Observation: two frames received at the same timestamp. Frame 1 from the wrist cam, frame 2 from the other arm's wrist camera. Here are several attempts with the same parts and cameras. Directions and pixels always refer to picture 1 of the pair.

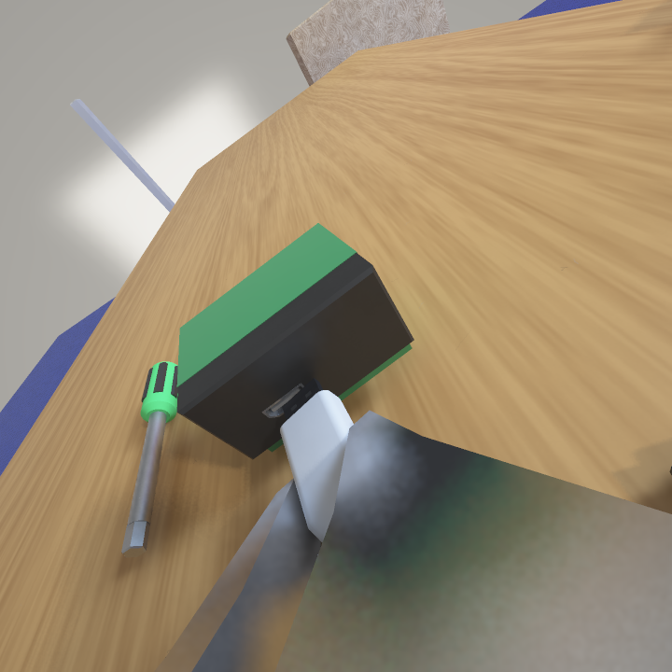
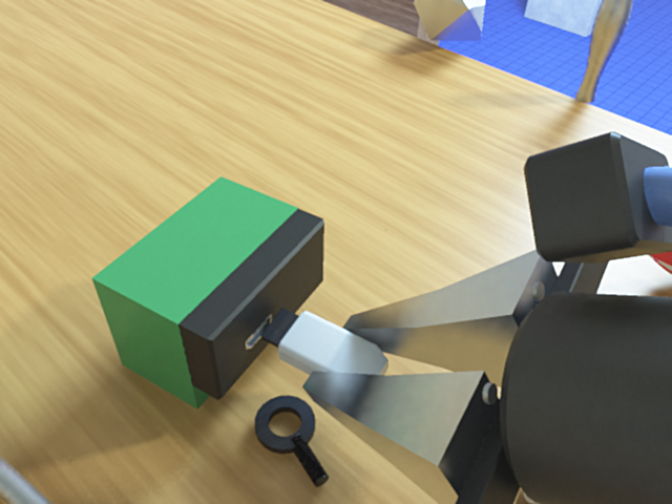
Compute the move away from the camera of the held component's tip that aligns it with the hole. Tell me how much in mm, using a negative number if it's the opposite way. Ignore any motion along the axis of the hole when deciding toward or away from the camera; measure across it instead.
2.2
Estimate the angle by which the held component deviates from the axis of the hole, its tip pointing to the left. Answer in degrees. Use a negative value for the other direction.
0
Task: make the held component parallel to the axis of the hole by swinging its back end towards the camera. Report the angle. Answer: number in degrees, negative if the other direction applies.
0
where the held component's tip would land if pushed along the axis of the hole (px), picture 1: (300, 391)

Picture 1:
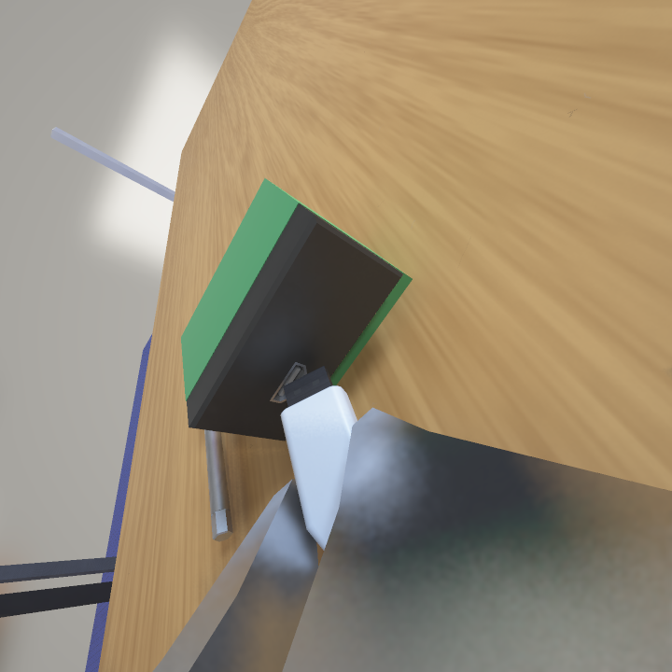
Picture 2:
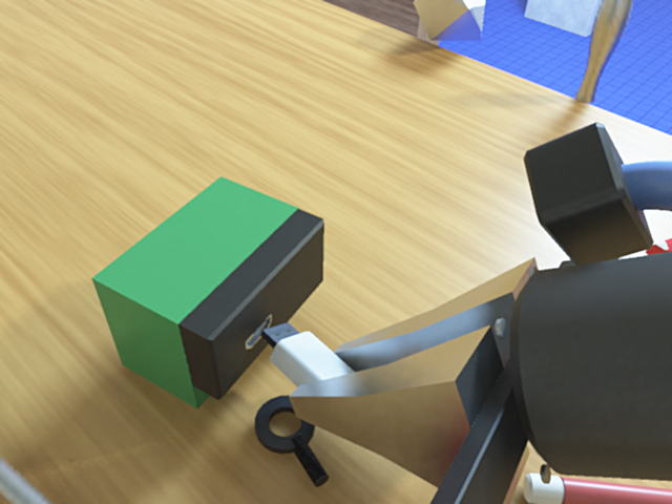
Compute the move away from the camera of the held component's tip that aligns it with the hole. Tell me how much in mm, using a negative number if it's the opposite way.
1.7
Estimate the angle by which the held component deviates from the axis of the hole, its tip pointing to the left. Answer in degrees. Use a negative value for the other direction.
-8
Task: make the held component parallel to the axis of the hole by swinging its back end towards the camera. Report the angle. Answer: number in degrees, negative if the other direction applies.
12
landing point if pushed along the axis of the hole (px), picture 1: (303, 373)

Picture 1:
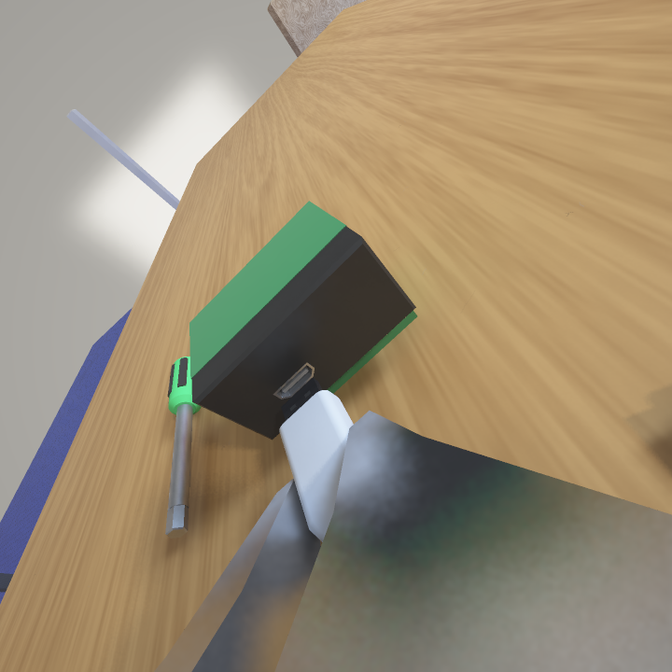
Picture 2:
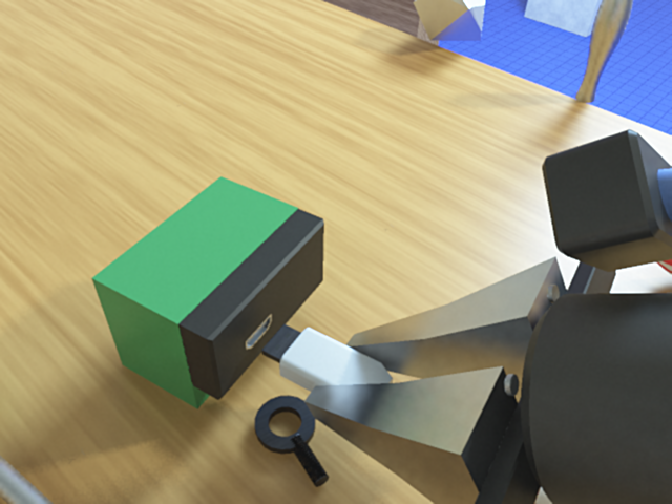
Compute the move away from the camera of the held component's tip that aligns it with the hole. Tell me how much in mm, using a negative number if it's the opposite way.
0.0
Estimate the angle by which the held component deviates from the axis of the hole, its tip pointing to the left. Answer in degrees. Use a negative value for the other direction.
0
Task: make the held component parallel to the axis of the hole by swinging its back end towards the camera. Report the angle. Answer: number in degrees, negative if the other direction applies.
0
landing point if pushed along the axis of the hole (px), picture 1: (296, 382)
